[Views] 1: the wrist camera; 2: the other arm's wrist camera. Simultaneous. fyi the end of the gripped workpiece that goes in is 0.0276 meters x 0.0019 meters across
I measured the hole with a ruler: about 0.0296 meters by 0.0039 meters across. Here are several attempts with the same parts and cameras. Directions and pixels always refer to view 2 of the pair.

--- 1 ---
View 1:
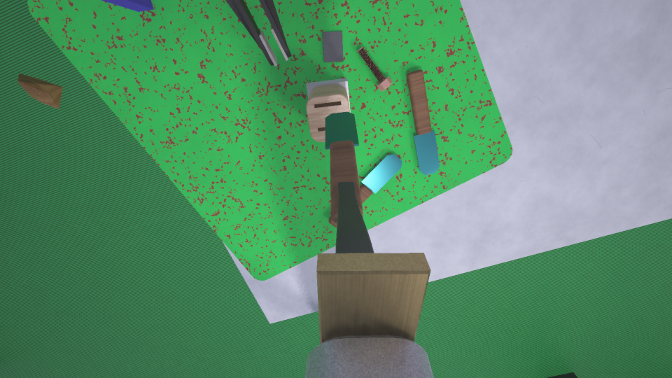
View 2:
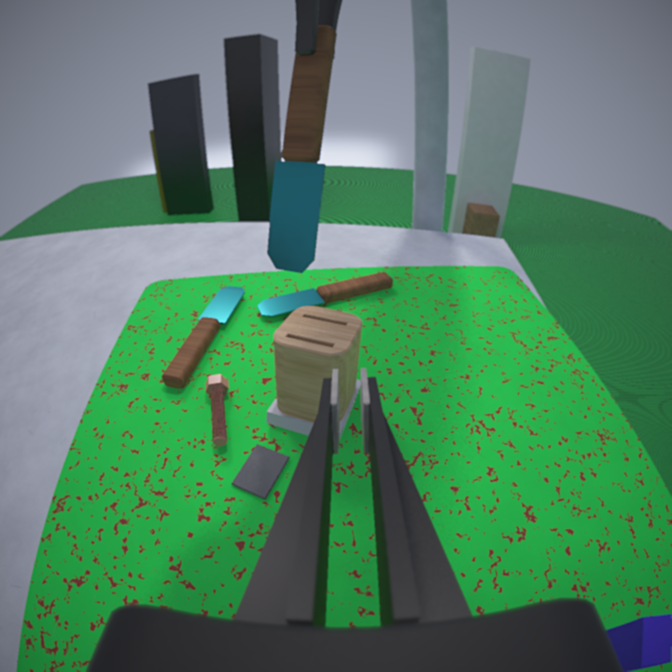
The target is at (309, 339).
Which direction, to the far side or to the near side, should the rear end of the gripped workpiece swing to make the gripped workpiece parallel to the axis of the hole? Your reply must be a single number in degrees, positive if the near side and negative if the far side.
10
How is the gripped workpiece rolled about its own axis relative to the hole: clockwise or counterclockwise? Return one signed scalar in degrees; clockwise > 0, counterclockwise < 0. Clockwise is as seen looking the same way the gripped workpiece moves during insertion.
0
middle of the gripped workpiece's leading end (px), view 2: (289, 271)
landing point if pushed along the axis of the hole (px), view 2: (289, 336)
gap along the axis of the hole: 41.7 mm

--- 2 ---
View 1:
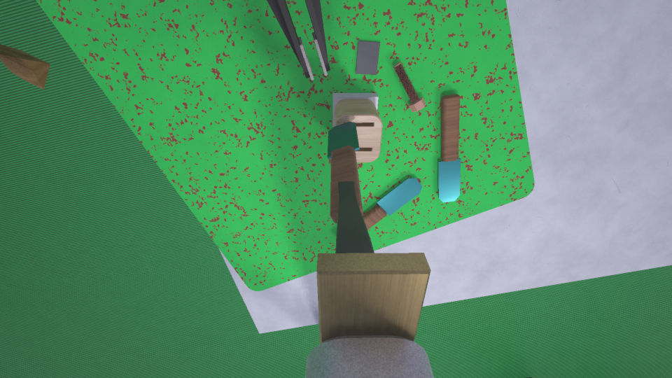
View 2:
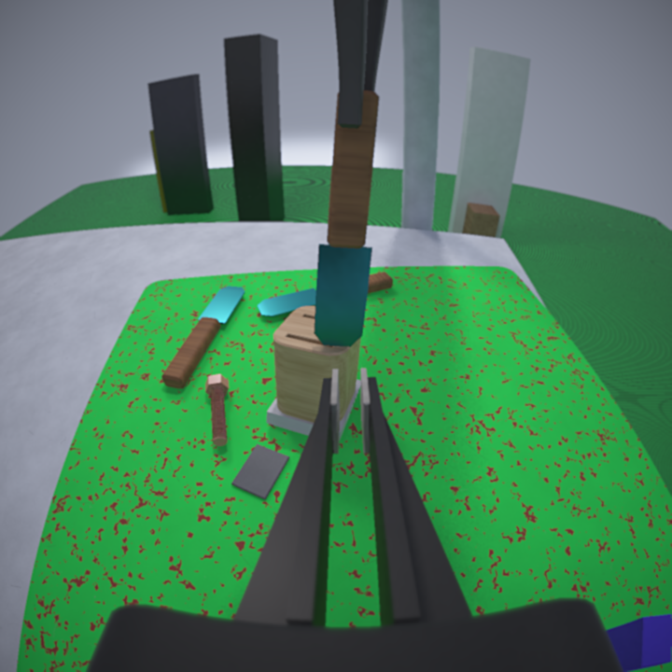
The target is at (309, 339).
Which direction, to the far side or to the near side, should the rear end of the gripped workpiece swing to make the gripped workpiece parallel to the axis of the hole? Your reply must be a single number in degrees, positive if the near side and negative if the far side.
3
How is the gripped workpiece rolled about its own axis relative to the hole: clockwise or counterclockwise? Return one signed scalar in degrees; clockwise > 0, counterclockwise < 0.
-19
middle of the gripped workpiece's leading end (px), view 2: (337, 345)
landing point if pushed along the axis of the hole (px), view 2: (337, 346)
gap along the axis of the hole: 0.3 mm

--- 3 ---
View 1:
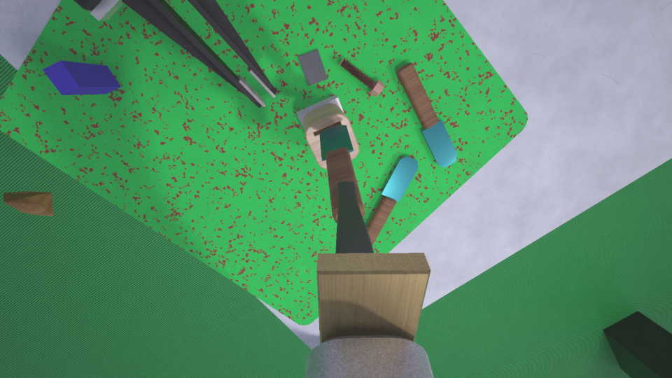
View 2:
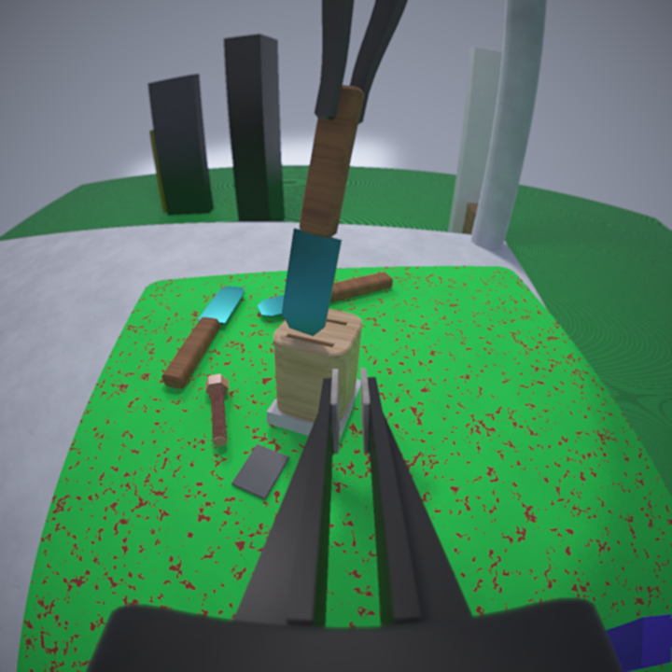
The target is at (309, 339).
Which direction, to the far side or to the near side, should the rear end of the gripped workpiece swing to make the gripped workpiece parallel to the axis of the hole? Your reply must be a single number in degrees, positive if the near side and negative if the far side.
3
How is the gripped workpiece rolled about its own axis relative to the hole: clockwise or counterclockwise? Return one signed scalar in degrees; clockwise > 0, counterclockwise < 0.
4
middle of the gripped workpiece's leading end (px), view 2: (301, 332)
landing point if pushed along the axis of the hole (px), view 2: (301, 338)
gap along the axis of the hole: 4.3 mm
